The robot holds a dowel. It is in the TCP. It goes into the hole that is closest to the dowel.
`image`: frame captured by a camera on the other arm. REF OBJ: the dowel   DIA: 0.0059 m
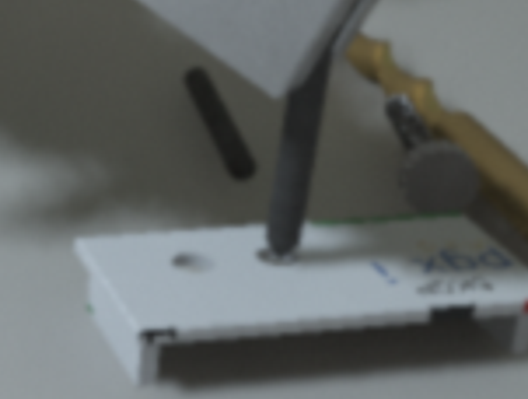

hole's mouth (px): [277, 256]
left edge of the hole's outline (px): [255, 253]
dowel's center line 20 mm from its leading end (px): [297, 153]
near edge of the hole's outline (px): [276, 265]
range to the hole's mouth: 27.5 cm
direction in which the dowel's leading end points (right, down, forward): [-0.01, 0.85, 0.53]

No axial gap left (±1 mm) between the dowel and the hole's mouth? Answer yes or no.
yes
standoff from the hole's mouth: 0.2 mm
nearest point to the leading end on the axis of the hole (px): [277, 255]
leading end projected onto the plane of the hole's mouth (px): [279, 258]
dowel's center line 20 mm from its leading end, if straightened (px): [294, 146]

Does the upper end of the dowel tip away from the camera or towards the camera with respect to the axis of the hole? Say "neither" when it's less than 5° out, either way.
towards

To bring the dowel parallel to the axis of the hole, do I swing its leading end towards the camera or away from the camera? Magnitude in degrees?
7° towards

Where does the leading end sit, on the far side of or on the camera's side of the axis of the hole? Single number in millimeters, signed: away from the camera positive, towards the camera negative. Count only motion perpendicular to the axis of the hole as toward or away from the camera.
-0.6

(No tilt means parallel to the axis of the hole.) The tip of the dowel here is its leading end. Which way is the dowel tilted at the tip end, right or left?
Left

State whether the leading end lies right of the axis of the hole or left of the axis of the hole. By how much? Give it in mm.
0.4 mm right

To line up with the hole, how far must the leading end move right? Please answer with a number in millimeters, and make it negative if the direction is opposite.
-0.4
